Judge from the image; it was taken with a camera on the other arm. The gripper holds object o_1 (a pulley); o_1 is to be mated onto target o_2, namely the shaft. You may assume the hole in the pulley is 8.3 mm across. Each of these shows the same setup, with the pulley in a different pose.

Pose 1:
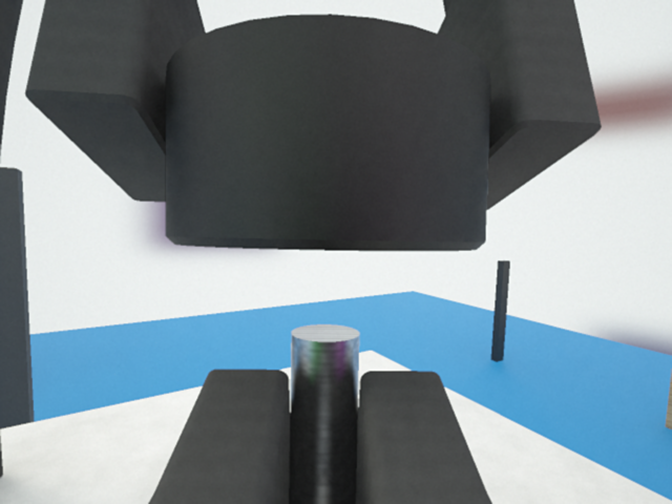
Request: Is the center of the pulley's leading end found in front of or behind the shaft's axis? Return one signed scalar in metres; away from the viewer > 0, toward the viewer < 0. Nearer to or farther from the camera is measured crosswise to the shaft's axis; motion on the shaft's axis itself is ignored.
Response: 0.0000
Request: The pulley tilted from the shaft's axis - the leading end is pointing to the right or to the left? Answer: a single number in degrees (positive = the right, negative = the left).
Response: 0
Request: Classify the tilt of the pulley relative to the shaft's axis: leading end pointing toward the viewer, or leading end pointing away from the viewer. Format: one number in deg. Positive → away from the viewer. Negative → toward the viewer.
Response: 0
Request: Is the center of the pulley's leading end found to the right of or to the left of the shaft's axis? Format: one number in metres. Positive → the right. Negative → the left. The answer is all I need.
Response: 0.0000
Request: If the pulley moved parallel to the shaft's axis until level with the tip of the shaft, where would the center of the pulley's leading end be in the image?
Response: [325, 332]
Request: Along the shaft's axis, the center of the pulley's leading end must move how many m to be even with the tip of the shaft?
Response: 0.0102 m

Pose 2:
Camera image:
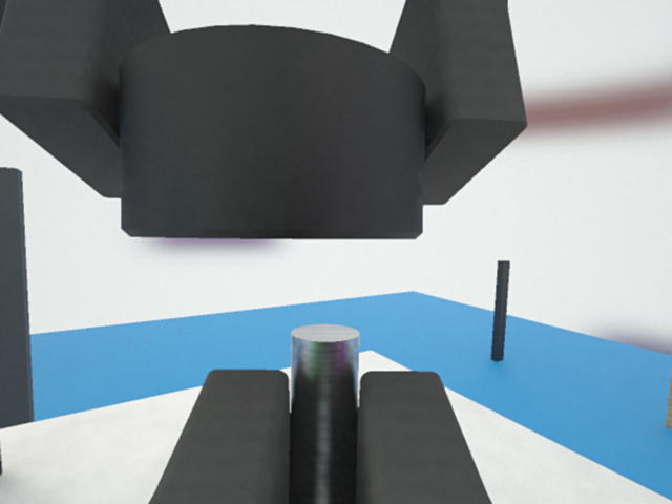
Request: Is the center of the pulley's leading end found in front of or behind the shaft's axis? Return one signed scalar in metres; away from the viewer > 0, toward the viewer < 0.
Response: 0.0033
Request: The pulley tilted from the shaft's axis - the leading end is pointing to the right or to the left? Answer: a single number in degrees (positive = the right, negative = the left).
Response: 0
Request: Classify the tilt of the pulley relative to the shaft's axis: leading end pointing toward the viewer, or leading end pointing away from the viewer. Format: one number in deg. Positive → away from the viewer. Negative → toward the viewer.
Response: 0
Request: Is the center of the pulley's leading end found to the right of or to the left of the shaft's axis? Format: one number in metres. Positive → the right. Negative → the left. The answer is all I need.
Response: -0.0056
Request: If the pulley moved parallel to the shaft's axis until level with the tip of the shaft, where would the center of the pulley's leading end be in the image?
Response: [279, 325]
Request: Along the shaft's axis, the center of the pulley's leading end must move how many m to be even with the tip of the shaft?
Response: 0.0110 m

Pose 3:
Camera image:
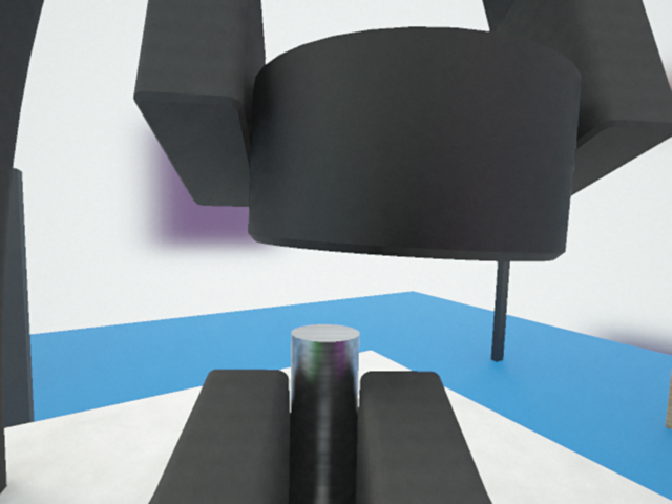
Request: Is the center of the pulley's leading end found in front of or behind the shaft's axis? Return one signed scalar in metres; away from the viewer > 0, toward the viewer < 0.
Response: 0.0013
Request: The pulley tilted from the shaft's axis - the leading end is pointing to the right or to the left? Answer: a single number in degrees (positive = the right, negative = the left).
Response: -2
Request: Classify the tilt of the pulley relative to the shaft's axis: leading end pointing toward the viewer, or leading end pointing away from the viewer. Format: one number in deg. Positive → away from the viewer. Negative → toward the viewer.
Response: 1
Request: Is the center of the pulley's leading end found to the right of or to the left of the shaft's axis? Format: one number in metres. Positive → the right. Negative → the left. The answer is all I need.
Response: 0.0081
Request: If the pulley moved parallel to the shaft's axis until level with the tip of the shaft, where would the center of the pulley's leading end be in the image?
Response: [394, 332]
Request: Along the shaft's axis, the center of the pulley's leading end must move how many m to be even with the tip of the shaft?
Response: 0.0102 m

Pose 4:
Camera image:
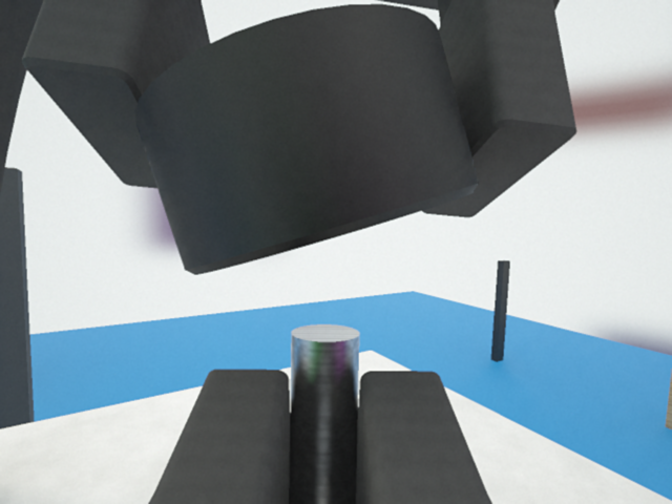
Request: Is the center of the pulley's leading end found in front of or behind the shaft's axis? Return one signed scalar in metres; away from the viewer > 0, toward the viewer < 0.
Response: 0.0017
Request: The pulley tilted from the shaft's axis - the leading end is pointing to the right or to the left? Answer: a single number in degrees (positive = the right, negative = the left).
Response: 18
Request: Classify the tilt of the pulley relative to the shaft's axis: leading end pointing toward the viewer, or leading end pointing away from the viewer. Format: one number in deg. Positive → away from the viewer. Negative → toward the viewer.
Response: 2
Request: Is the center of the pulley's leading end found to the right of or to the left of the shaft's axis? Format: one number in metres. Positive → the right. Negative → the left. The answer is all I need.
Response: 0.0007
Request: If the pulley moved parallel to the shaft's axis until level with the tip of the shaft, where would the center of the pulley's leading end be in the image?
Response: [331, 328]
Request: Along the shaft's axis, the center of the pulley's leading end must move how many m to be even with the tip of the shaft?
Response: 0.0118 m

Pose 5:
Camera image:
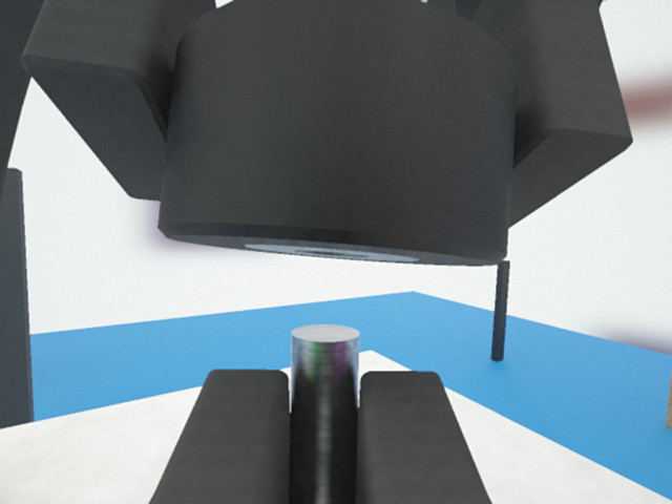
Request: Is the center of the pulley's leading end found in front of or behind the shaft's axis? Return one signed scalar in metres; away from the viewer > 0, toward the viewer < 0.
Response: -0.0034
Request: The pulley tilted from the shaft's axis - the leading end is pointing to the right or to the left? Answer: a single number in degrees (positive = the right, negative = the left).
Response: -4
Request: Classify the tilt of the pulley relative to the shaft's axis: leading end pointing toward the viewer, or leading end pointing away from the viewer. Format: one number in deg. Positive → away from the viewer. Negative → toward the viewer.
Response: -5
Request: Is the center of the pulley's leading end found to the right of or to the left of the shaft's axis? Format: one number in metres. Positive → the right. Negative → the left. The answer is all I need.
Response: 0.0006
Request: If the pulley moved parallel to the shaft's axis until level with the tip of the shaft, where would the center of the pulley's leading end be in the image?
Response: [330, 340]
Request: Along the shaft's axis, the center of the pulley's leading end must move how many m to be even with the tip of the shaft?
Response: 0.0094 m

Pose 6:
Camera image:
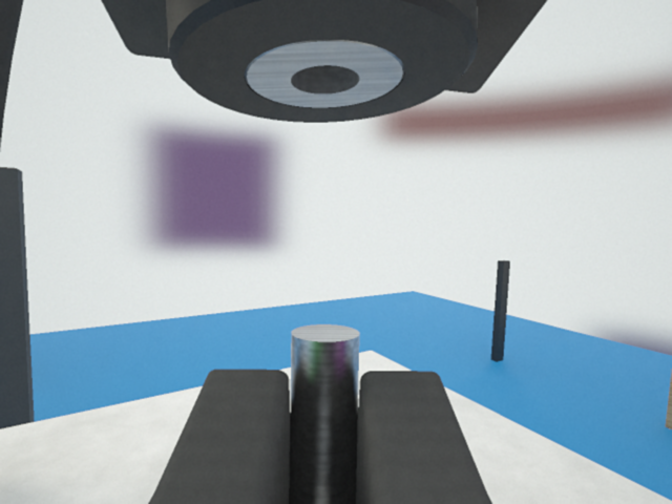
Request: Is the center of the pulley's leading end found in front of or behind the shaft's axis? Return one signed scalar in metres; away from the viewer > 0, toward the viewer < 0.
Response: 0.0021
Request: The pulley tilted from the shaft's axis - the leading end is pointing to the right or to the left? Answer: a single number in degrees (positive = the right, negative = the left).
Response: 3
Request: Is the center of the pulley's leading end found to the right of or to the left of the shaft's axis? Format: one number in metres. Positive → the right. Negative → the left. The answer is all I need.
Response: -0.0006
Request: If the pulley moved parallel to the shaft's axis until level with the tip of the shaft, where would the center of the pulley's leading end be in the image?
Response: [320, 327]
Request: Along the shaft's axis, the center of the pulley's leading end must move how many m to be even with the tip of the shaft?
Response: 0.0300 m

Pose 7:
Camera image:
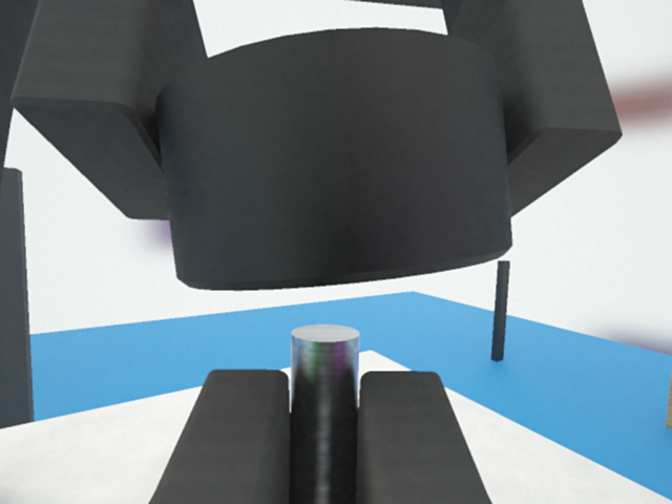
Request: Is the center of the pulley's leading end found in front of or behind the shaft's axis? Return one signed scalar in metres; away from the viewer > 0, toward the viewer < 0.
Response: -0.0020
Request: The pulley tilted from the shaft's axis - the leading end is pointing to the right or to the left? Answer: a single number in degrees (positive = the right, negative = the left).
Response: 7
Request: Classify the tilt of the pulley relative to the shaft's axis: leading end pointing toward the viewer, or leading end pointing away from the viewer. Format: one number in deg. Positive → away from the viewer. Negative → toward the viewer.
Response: 1
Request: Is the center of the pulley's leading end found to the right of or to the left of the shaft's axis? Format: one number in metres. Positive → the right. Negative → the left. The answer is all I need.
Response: 0.0019
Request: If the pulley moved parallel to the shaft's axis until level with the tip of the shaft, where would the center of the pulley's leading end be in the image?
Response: [342, 337]
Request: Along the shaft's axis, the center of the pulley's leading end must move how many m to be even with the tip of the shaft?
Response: 0.0083 m

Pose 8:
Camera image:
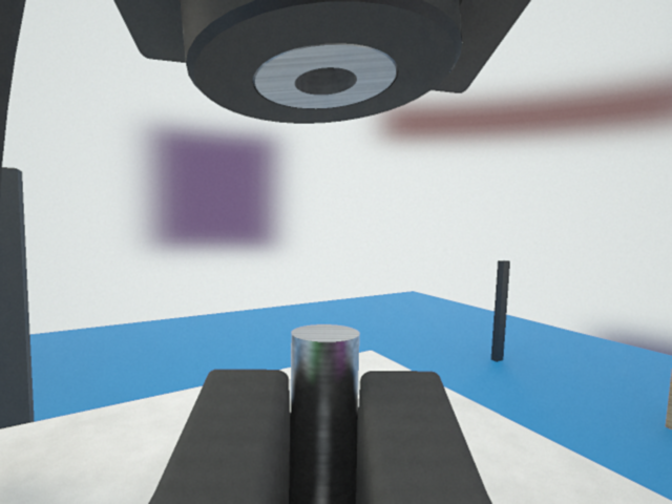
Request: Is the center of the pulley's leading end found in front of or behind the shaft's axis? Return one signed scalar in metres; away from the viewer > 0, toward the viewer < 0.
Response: 0.0067
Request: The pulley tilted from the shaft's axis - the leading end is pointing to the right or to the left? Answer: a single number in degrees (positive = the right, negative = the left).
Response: 6
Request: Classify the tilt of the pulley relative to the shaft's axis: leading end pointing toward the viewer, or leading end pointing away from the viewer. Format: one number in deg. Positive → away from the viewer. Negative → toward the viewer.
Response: -1
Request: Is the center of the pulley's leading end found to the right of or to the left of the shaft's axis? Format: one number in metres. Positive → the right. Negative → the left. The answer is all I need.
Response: -0.0005
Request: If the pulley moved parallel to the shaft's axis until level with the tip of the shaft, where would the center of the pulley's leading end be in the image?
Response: [321, 319]
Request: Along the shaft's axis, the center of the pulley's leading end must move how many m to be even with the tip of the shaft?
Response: 0.0316 m
